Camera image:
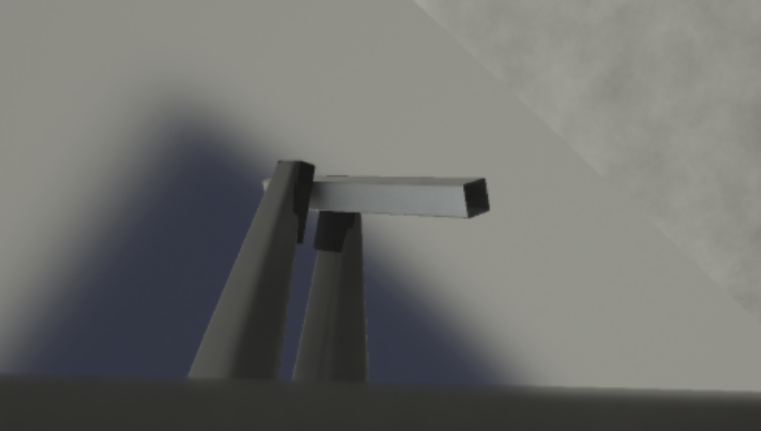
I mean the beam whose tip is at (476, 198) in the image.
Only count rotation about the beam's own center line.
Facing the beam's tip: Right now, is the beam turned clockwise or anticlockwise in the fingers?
anticlockwise
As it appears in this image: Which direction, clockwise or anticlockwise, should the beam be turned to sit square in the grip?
clockwise
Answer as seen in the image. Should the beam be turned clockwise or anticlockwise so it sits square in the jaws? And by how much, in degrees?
clockwise, 26°
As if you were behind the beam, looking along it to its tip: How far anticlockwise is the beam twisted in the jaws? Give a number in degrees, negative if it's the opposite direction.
-26
